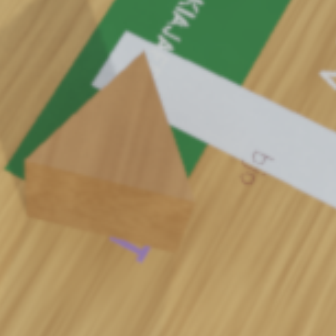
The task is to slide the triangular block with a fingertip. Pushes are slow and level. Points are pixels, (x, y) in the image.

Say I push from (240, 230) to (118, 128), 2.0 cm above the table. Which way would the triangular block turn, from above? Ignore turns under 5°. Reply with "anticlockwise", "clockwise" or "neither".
anticlockwise
